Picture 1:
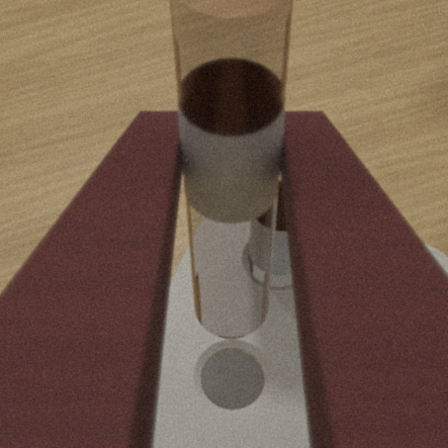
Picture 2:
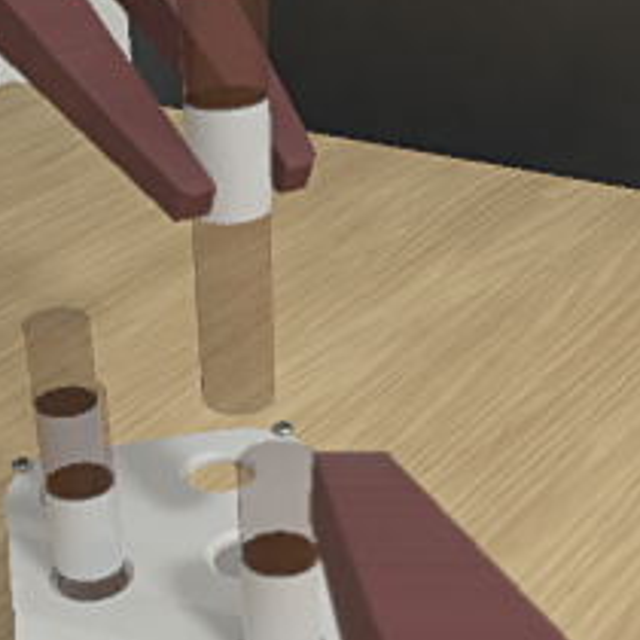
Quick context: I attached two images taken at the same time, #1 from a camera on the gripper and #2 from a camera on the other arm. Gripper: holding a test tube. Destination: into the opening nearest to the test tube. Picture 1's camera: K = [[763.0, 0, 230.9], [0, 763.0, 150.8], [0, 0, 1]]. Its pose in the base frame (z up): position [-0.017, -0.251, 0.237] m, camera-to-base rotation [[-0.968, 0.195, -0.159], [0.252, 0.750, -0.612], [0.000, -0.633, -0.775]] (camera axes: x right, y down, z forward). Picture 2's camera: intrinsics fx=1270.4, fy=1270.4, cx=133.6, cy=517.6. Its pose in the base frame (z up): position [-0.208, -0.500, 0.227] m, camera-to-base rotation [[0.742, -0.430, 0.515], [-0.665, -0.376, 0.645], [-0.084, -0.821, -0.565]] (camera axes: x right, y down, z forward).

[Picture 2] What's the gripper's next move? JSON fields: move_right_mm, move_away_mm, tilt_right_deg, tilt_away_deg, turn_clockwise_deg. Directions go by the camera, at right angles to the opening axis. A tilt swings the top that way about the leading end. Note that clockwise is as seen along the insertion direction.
{"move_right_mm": 0.5, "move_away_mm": -1.6, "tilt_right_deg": 0, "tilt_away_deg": 0, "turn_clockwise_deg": 0}
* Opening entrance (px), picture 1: (232, 375)
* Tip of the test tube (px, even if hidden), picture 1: (231, 306)
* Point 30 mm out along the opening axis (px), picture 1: (232, 322)
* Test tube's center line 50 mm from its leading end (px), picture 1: (231, 160)
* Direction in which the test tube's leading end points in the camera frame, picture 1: [0.00, 0.63, 0.77]
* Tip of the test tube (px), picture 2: (238, 399)
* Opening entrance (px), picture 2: (247, 552)
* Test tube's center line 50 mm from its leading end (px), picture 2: (229, 177)
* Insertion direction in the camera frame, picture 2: [0.08, 0.82, 0.56]
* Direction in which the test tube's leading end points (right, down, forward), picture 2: [0.08, 0.82, 0.56]
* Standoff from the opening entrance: 41 mm
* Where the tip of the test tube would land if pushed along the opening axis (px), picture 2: (245, 548)
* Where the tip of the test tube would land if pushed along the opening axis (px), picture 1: (231, 381)
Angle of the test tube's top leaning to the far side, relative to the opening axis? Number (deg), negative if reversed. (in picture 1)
0.0
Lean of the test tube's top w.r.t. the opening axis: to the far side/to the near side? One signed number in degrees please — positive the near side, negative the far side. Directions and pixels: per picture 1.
0.0
